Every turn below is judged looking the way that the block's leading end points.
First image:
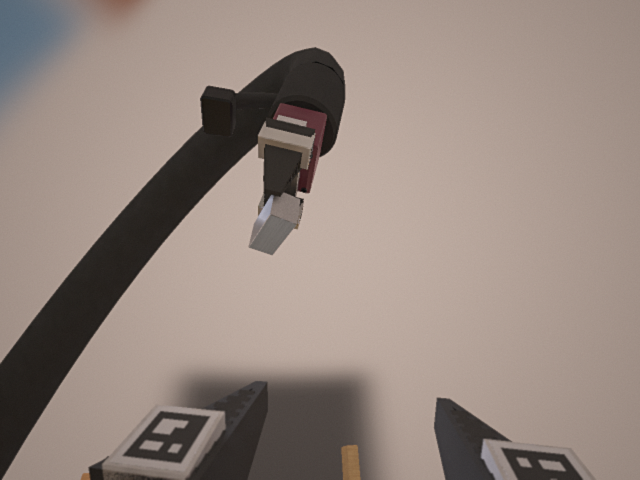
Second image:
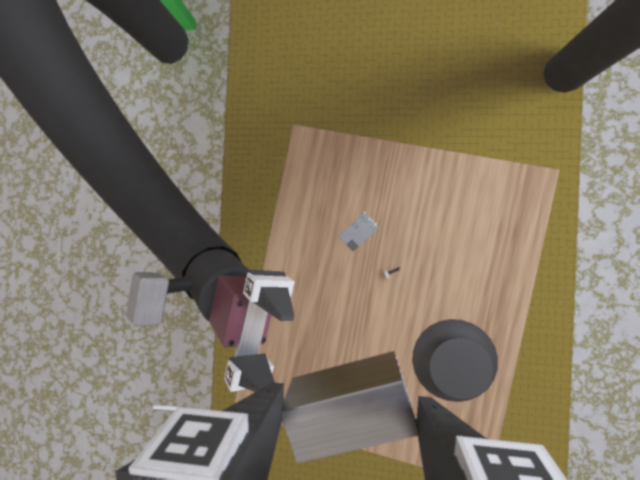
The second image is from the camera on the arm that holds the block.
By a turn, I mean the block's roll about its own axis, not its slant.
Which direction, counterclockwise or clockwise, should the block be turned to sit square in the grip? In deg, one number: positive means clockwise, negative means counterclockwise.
20

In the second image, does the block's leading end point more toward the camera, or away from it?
Away

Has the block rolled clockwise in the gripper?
No
